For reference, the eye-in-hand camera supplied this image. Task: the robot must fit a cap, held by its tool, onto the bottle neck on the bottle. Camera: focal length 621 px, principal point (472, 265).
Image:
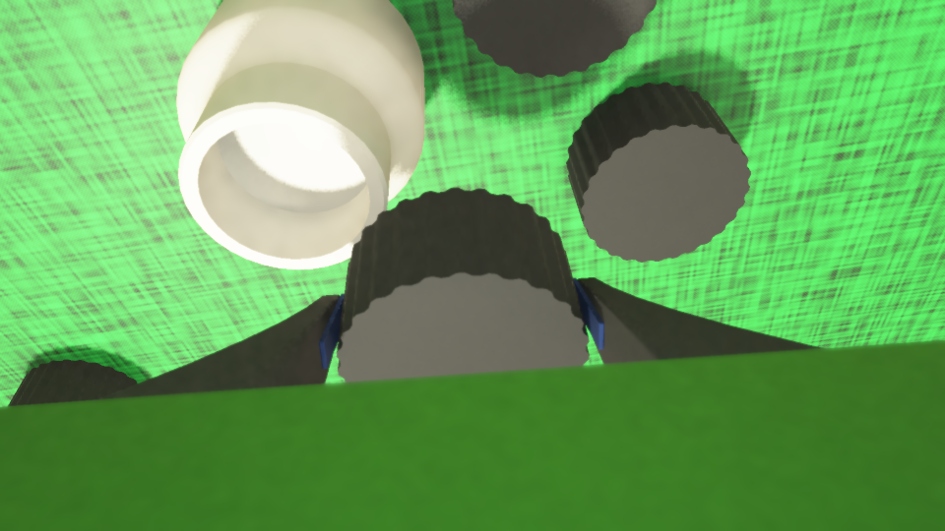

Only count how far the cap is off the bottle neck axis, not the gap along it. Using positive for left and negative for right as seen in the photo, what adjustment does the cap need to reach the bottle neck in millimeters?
+29.6 mm
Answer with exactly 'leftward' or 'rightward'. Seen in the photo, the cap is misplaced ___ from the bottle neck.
rightward
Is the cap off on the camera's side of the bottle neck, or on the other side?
the other side
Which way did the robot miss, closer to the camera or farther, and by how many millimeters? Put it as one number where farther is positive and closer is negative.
+8.5 mm
